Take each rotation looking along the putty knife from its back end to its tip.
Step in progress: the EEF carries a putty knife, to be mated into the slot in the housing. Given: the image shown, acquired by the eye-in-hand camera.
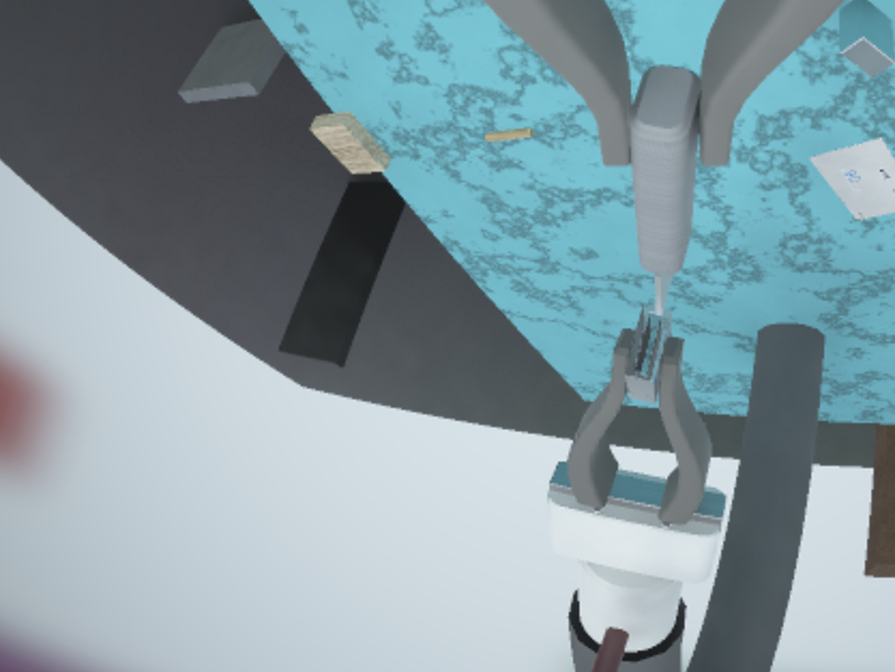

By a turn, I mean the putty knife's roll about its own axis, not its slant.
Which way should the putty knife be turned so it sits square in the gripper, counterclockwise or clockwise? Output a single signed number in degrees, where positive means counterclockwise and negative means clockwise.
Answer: +14
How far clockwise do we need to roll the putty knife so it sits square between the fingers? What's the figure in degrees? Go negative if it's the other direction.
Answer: -14
